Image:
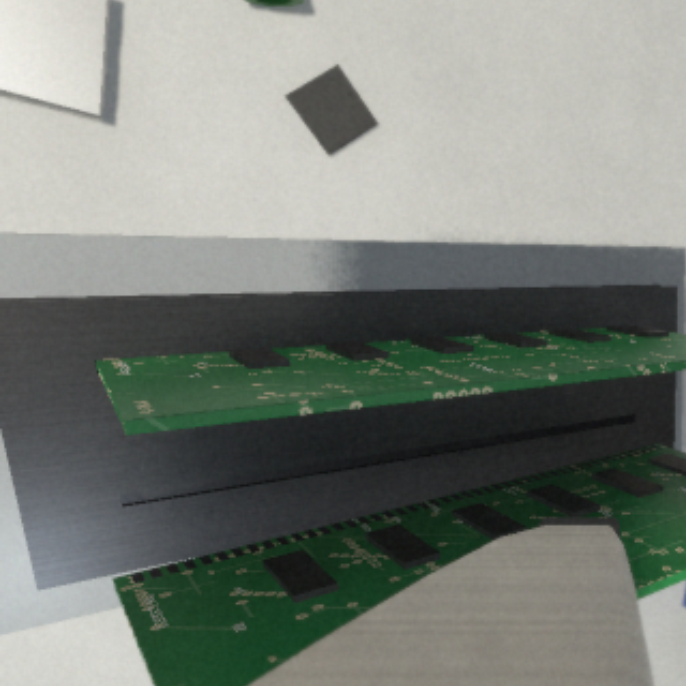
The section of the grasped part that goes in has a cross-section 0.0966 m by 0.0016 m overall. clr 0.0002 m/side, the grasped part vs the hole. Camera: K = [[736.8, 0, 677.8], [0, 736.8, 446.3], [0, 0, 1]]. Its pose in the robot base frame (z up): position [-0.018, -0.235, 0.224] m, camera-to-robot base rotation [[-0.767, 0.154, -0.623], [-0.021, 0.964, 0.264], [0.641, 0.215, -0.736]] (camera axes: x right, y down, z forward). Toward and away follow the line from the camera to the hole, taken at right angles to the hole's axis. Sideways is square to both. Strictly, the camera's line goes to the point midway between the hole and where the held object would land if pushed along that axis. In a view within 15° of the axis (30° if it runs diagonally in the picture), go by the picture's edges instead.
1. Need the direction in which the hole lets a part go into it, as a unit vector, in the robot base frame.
[0.00, 0.00, -1.00]
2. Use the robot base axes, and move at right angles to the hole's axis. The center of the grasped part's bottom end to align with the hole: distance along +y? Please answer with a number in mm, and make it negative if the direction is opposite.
-5.1
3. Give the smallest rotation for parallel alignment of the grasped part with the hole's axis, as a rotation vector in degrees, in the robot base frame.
[0, 3, 0]
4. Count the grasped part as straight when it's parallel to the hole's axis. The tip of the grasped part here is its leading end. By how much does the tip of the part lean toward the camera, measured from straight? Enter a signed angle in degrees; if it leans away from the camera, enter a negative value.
2°
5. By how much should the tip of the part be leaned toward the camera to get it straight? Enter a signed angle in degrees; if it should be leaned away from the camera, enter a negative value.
-2°
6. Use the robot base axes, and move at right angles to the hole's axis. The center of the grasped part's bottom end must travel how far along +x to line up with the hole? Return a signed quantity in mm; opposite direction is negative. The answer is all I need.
-3.2
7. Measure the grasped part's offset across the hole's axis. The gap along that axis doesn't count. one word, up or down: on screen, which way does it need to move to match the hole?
up
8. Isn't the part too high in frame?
No
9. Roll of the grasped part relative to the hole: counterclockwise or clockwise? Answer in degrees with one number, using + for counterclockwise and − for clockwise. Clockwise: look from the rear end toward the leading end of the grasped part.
2
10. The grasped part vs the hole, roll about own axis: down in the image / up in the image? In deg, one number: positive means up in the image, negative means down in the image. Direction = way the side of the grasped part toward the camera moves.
-2
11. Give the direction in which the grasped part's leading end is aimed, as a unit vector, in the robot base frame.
[0.05, 0.00, -1.00]
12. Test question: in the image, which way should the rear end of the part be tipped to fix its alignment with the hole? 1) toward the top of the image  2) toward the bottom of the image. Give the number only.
2
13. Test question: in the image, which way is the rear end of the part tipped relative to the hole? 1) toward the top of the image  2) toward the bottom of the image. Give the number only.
1
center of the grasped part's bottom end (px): (449, 498)
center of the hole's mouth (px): (433, 450)
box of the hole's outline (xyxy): [137, 414, 628, 504]
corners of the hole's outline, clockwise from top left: (137, 491), (628, 414), (628, 423), (139, 504)
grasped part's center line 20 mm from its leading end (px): (507, 531)
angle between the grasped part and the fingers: 43°
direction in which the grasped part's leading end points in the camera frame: [-0.68, -0.21, 0.71]
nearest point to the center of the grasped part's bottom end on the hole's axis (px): (465, 468)
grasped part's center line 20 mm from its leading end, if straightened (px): (502, 532)
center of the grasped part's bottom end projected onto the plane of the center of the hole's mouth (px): (419, 478)
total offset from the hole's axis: 6.0 mm
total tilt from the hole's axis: 3°
